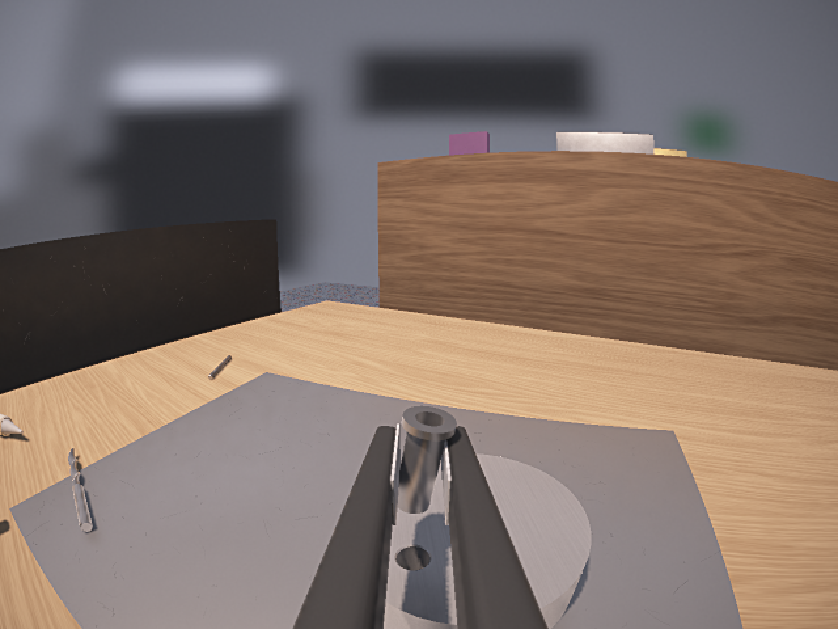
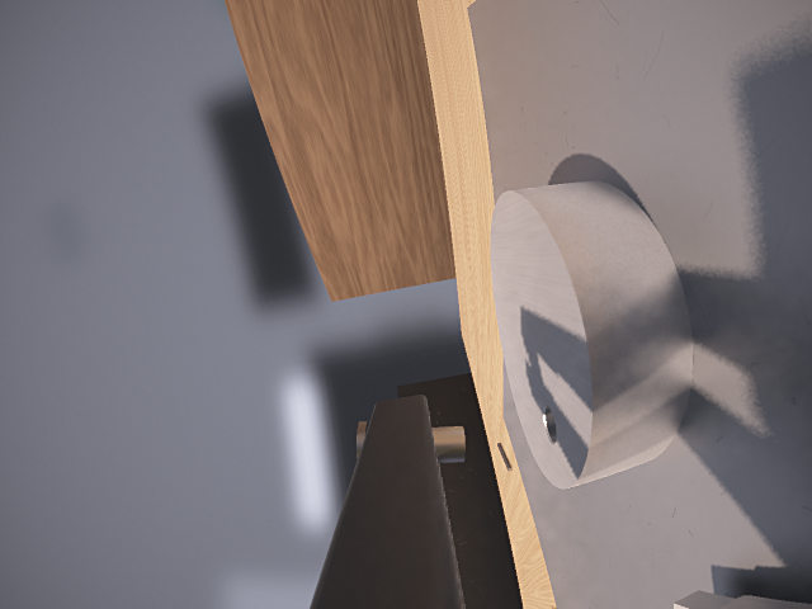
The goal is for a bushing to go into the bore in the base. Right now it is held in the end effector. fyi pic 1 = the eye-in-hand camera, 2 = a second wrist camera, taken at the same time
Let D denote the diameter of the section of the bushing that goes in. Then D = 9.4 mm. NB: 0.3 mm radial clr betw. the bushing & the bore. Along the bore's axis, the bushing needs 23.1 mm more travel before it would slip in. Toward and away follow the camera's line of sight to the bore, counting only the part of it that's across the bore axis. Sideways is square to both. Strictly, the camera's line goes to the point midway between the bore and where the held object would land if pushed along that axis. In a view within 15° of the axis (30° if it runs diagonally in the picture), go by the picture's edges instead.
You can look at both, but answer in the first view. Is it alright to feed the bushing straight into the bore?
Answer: No. Swing the bushing's rear end 10° left, pivoting on its tip. Then slide it straight in.
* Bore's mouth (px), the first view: (413, 557)
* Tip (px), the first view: (411, 502)
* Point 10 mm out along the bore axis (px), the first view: (412, 535)
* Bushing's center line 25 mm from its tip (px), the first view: (429, 422)
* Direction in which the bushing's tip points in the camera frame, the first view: [-0.17, 0.96, 0.23]
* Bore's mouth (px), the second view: (549, 424)
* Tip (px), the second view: (462, 444)
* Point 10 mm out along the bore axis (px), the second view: (512, 433)
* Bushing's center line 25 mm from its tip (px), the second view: (364, 446)
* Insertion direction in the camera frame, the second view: [0.98, -0.18, -0.05]
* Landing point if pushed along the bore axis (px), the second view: (549, 425)
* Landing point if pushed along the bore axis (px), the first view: (412, 557)
